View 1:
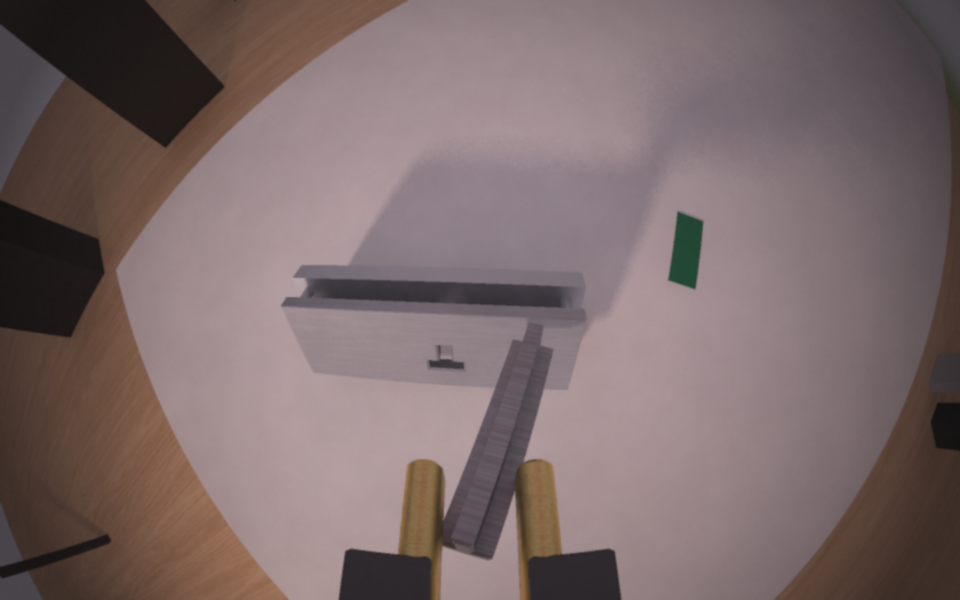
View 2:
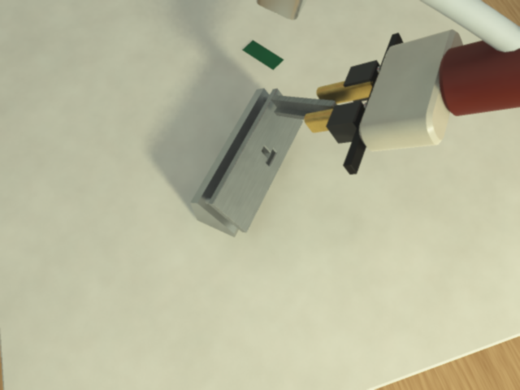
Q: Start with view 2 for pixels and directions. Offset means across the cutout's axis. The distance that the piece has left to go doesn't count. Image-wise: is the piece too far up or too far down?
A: Too far up
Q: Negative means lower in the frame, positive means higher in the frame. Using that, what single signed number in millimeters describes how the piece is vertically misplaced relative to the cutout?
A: +44 mm
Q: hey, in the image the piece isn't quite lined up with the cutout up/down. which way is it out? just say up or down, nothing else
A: up
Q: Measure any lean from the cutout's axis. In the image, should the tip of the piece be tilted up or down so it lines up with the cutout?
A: down
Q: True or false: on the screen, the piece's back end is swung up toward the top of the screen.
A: False
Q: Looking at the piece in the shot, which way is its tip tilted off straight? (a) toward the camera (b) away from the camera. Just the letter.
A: b
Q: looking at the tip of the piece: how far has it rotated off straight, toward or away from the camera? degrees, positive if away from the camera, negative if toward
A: +10°
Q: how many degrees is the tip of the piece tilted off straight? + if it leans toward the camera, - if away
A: -10°
